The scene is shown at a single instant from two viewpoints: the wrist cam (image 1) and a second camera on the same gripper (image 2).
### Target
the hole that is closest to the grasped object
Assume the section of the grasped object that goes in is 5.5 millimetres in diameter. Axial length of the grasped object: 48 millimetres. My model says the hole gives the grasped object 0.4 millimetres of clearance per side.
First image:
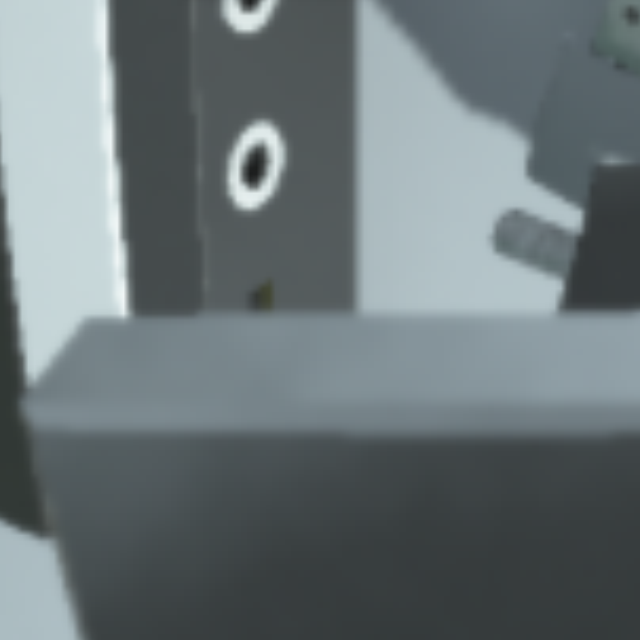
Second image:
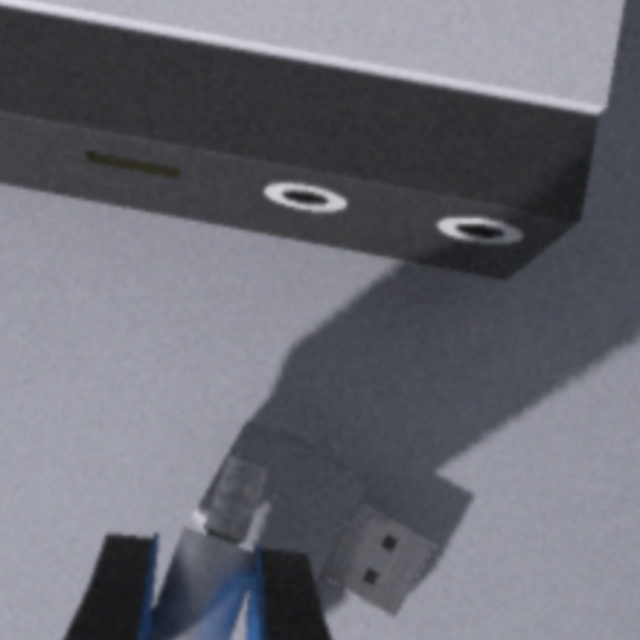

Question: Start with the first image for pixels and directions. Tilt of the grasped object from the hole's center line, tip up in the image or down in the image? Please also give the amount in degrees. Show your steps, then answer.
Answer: Tip at [500, 228]
10 mm back along its center line: [579, 261]
If it were straight, that would be at [580, 248]
The difference has a component of 12.3 px down in the image
At about 9.13 px/mm, that's 12.3 / 9.13 = 1.3 mm
Its rear end leans asin(1.3 / 10) = 7° that way, so its tip points up in the image
=> up, 7°
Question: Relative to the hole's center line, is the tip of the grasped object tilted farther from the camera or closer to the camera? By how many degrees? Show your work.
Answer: If it were straight, the grasped object would be seen about 65° from end-on
It's seen about 69° from end-on
Its rear end leans 69 - 65 = 4° farther from the camera, so its tip points closer to the camera
=> closer, 4°
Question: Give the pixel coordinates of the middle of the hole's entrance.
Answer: [255, 165]
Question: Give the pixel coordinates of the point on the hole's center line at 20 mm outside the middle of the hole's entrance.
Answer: [393, 200]
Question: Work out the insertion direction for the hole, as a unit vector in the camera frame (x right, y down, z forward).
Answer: [-0.93, -0.23, 0.30]
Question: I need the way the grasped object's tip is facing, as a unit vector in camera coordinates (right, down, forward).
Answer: [-0.90, -0.37, 0.23]
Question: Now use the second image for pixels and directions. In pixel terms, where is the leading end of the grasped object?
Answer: [251, 457]
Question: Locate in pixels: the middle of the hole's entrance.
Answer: [305, 197]
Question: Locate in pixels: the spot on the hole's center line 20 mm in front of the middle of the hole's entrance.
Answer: [275, 349]
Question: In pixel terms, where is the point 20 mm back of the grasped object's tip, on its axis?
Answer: [197, 609]
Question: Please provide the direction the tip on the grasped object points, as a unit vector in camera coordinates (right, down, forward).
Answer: [0.34, -0.93, 0.09]
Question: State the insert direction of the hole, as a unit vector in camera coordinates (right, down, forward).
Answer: [0.20, -0.98, 0.10]
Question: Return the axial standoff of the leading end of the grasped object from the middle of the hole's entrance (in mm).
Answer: 34.0 mm
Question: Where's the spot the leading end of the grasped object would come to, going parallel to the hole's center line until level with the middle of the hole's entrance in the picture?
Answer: [301, 197]
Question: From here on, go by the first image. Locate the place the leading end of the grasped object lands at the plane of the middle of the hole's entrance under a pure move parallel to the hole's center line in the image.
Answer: [257, 168]
